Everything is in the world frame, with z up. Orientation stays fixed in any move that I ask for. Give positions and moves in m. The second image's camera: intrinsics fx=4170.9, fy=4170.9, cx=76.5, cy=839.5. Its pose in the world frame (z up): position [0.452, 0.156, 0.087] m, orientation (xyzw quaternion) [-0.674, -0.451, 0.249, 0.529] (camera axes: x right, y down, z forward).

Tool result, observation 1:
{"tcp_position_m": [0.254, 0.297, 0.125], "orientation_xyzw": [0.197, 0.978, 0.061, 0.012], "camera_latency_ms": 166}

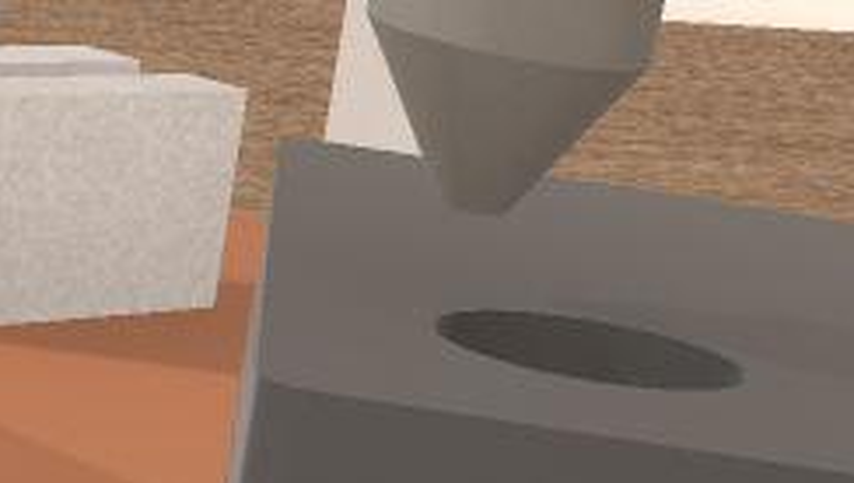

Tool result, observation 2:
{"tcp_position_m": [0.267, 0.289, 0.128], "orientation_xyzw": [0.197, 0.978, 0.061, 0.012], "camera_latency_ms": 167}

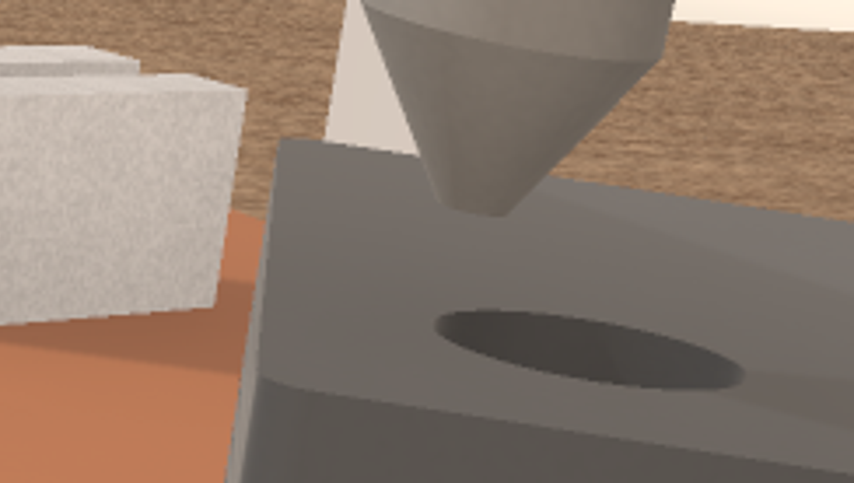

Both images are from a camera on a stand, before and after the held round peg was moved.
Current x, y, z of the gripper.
[0.267, 0.289, 0.128]
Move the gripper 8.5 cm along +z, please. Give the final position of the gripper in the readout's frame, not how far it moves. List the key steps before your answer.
Now at [0.267, 0.289, 0.128]
Move by [0.000, 0.000, 0.085]
x: 0.267 + 0.000 = 0.267
y: 0.289 + 0.000 = 0.289
z: 0.128 + 0.085 = 0.213
Answer: [0.267, 0.289, 0.213]
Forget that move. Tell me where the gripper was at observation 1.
[0.254, 0.297, 0.125]
